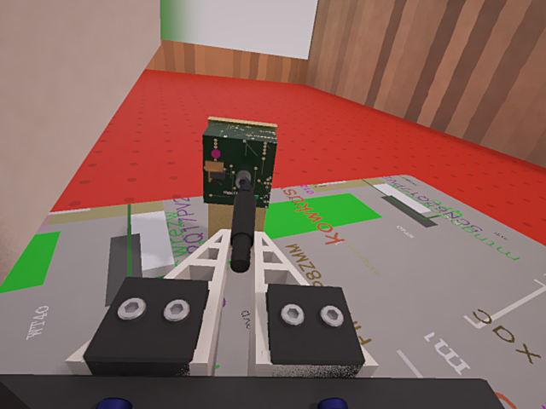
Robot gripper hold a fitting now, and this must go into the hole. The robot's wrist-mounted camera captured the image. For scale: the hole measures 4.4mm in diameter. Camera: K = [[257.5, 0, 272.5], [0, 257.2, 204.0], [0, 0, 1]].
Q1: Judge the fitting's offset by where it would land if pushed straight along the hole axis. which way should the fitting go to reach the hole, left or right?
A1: left
